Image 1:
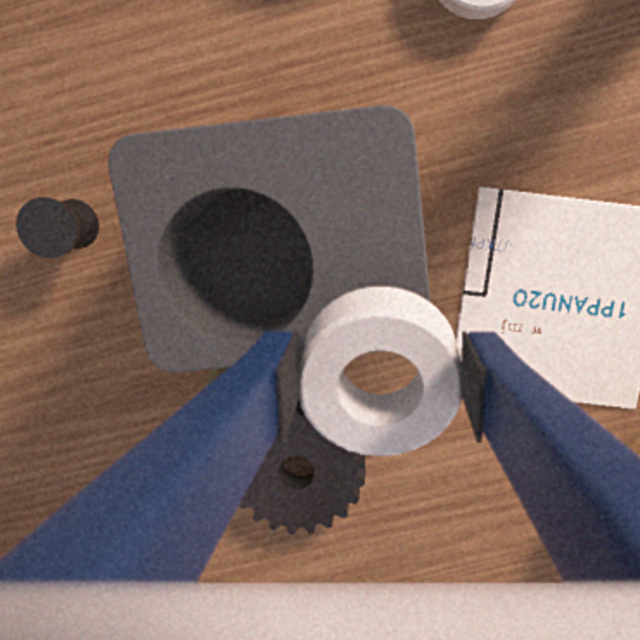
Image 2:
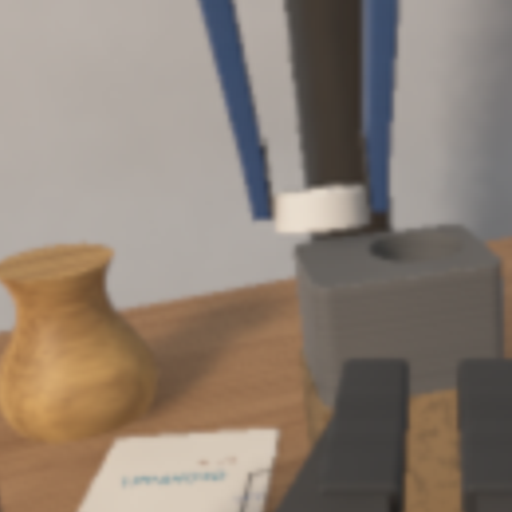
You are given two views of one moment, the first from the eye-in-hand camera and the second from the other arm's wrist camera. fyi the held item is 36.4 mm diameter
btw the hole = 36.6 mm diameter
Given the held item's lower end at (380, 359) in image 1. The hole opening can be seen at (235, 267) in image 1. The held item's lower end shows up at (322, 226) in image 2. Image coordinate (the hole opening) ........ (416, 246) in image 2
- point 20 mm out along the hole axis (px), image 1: (215, 279)
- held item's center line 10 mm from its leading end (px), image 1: (380, 379)
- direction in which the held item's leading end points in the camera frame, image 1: [0.00, -0.45, 0.89]
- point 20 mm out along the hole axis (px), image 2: (413, 195)
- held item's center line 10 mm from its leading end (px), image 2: (319, 201)
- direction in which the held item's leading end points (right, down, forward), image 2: [0.08, 0.98, 0.18]
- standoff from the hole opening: 5.0 mm
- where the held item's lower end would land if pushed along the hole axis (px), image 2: (323, 238)
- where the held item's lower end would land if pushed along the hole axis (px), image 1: (380, 354)
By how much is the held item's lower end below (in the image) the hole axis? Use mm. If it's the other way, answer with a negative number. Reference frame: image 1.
20.9
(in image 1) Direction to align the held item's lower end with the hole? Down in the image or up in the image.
up
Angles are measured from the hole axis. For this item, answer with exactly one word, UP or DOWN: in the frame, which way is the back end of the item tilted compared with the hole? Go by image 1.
DOWN
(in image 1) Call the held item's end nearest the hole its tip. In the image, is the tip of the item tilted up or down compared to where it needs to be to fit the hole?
up
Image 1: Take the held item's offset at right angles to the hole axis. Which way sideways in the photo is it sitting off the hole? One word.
right
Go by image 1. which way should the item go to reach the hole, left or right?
left
